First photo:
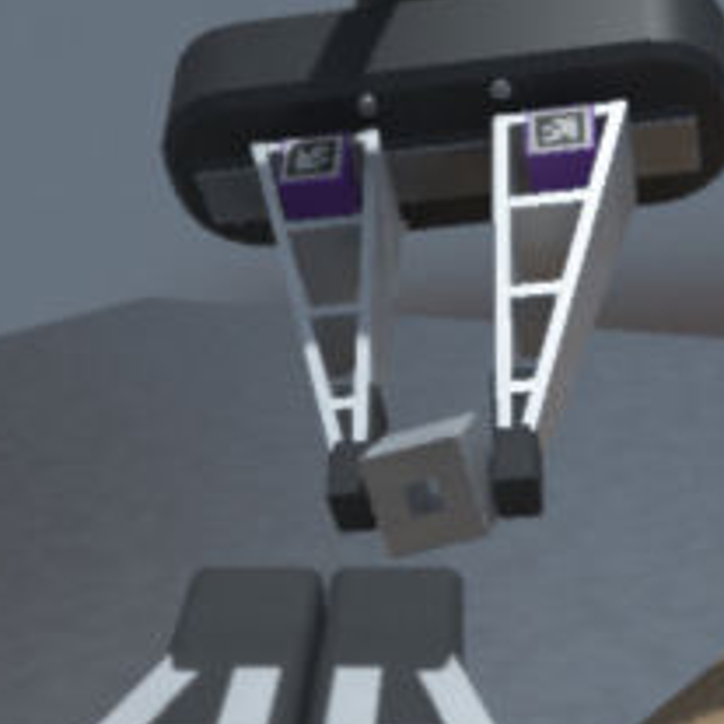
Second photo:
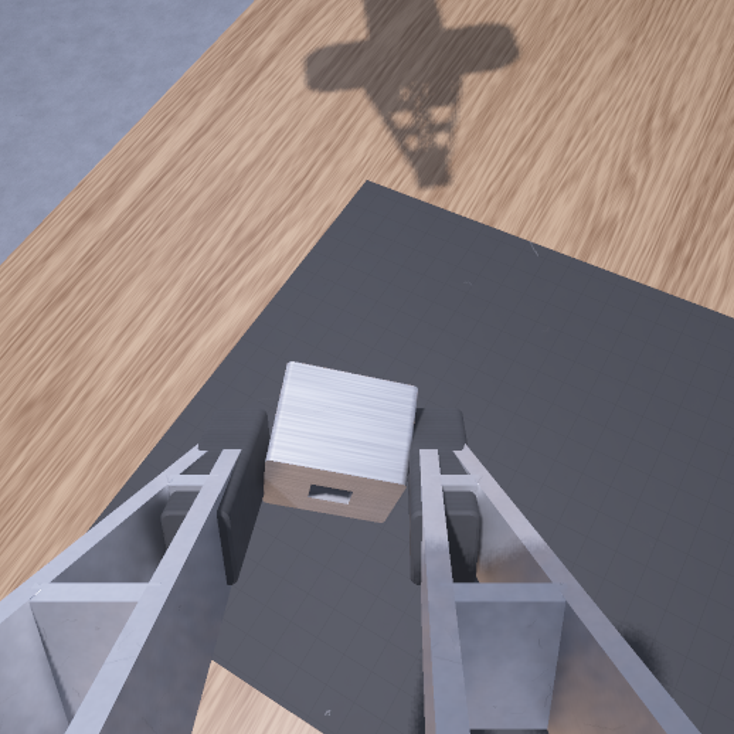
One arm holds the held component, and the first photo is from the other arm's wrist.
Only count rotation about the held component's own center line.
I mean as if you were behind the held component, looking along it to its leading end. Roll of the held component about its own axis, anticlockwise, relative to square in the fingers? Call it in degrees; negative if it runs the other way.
-11
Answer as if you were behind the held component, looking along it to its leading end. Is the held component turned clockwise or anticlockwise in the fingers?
clockwise
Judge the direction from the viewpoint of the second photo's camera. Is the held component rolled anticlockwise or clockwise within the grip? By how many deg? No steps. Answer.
clockwise, 11°
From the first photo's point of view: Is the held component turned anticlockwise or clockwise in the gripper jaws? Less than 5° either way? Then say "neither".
anticlockwise
